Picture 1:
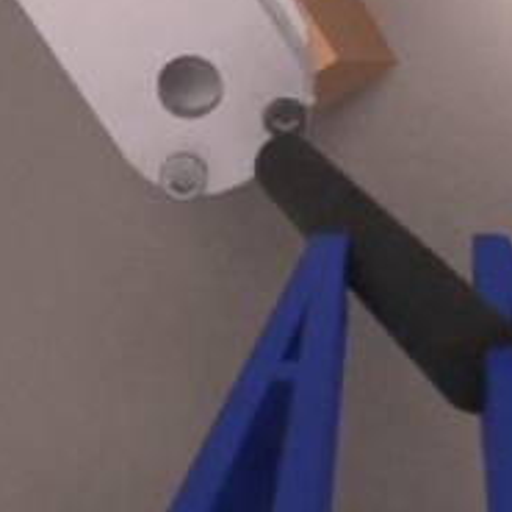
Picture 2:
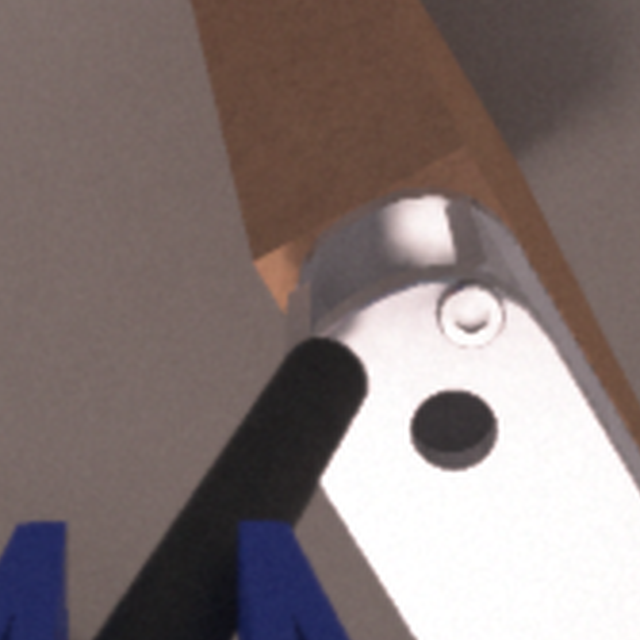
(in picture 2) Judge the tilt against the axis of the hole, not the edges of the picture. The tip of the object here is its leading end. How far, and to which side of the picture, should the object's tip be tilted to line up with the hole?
15.2° to the left
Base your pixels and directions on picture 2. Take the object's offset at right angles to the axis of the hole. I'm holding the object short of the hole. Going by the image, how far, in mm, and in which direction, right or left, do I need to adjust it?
11.3 mm, right
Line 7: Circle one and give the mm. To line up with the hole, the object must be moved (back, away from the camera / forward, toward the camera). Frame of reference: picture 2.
Back, away from the camera, 9.8 mm
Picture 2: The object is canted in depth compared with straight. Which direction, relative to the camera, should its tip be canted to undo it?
Away from the camera
